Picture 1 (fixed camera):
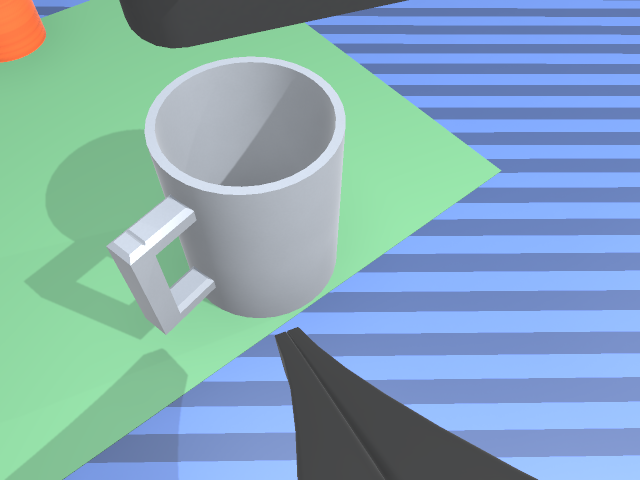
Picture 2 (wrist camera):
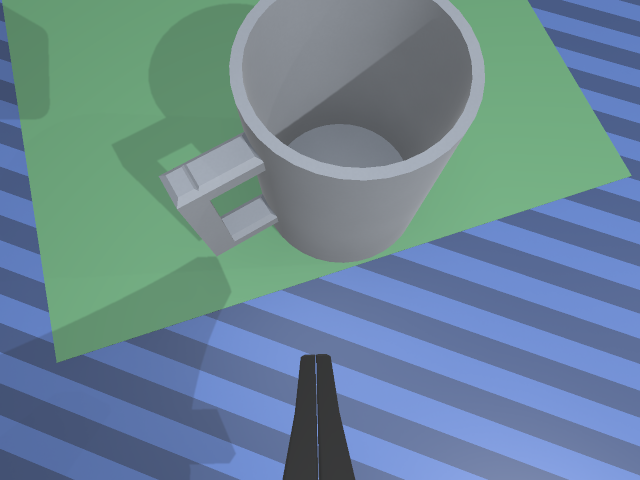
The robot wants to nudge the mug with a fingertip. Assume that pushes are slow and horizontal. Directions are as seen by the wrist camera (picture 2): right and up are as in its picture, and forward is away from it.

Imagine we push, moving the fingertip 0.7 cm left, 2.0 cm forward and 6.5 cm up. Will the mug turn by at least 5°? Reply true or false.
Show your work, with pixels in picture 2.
The push goes from (315, 367) to (295, 136).
In picture 2, it goes mostly up.
The center of mass is at (331, 157). Projected to the push's height, it's at (335, 110).
The push's line passes left of the center of mass.
Pushing up, left of the center of mass, turns it clockwise.
Answer: true

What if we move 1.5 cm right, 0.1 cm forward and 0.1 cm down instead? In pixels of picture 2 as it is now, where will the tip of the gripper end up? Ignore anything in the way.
(372, 370)
